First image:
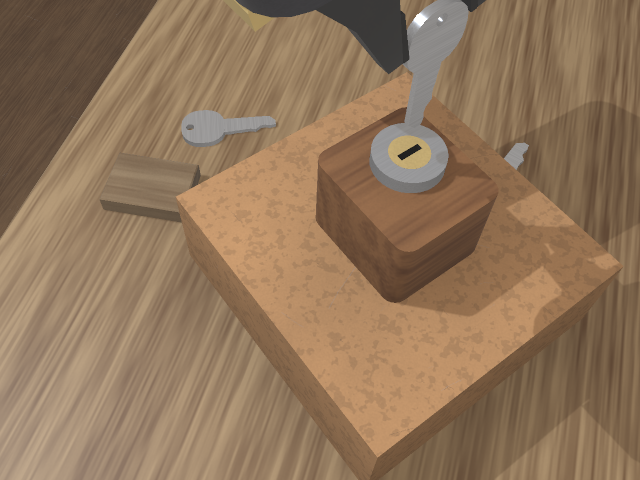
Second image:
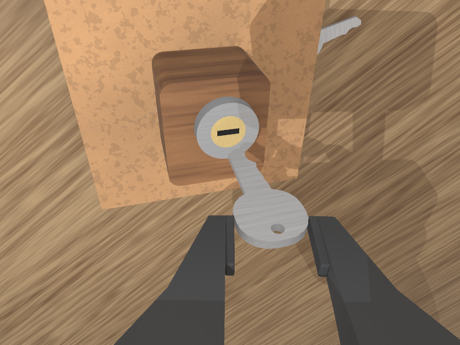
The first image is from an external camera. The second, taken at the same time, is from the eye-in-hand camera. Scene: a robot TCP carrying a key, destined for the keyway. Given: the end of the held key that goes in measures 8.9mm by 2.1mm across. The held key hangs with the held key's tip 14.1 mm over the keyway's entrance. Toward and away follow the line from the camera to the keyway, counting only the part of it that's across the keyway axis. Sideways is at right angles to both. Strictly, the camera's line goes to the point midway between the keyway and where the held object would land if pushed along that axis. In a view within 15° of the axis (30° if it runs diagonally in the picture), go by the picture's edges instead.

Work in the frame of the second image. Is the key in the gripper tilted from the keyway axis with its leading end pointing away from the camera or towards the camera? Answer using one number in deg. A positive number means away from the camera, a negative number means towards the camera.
0
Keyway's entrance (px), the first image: x=409, y=152
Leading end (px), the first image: x=415, y=124
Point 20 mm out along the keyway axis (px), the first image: x=418, y=111
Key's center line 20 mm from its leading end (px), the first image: x=425, y=79
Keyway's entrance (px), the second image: x=228, y=132
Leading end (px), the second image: x=237, y=150
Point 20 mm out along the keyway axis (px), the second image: x=241, y=159
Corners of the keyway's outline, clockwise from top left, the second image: x=217, y=130, x=239, y=128, x=239, y=133, x=217, y=136
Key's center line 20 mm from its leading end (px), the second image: x=253, y=182
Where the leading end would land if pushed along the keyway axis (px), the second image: x=228, y=132
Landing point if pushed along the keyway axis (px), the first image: x=409, y=152
